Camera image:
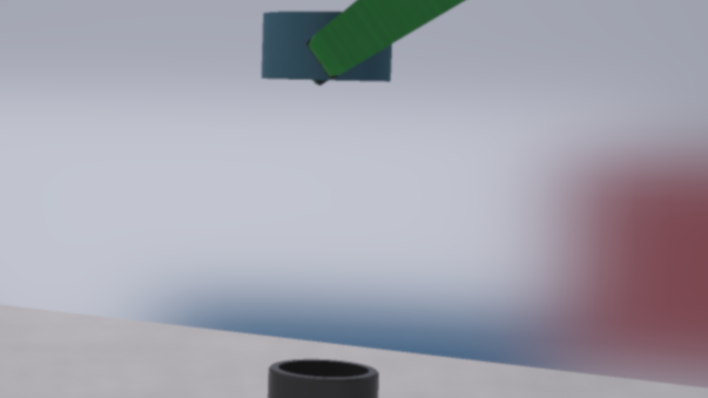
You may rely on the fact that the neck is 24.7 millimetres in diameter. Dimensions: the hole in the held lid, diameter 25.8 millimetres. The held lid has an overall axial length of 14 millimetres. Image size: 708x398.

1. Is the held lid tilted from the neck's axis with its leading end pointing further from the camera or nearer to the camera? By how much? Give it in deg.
further, 2.7 degrees
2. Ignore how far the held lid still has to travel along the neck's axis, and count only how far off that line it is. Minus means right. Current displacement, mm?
1.6 mm
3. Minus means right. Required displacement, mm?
-1.6 mm
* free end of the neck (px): (323, 368)
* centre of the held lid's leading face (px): (325, 80)
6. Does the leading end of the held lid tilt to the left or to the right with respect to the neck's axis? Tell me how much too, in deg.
left, 0.2 degrees
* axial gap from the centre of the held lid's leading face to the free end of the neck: 64.0 mm
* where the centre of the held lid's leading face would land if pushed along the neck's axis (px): (316, 369)
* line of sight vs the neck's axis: 79.5 degrees
